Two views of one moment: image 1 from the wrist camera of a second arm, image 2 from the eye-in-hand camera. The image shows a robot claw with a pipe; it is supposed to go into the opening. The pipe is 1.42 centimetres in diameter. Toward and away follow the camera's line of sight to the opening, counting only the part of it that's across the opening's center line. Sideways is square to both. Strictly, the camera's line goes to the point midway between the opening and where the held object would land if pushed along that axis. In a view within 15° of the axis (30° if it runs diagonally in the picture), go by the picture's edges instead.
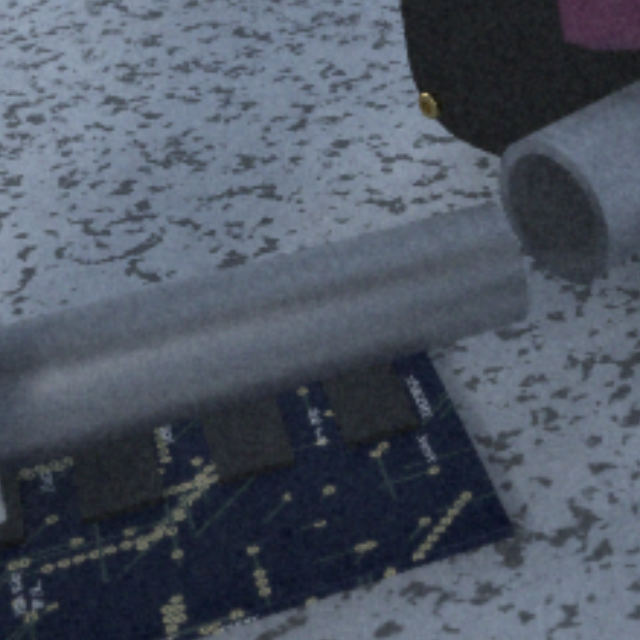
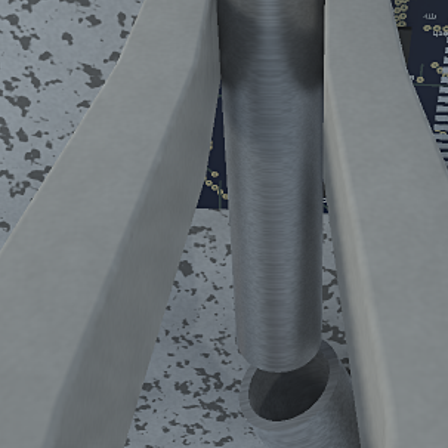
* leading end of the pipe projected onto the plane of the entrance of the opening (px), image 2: (294, 360)
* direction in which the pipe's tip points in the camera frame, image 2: [0.00, 0.83, 0.55]
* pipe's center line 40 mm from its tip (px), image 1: (127, 365)
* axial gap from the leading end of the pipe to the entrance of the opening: 6.6 mm
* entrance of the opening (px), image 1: (552, 211)
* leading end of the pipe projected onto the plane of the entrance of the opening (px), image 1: (549, 237)
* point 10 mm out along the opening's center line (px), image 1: (485, 248)
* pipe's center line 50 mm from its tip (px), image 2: (273, 99)
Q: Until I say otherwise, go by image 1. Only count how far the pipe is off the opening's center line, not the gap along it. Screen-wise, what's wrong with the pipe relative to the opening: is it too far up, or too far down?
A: It's too far down on the screen.
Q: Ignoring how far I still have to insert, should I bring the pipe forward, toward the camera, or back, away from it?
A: I should bring it forward.
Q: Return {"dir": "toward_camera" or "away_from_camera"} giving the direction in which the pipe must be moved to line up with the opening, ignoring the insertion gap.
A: {"dir": "toward_camera"}
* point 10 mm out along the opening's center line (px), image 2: (264, 344)
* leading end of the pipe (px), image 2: (279, 336)
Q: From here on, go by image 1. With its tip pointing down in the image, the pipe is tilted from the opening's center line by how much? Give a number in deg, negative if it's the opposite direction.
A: 14
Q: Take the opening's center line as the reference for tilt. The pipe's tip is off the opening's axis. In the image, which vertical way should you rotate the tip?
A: Up
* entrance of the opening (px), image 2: (288, 381)
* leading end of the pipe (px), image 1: (506, 262)
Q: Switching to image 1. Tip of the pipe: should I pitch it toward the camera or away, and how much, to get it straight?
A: Away, 18°
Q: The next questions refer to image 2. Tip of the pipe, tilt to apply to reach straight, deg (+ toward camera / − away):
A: 11°
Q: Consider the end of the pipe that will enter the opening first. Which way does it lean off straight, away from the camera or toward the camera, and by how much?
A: Away from the camera, 11°
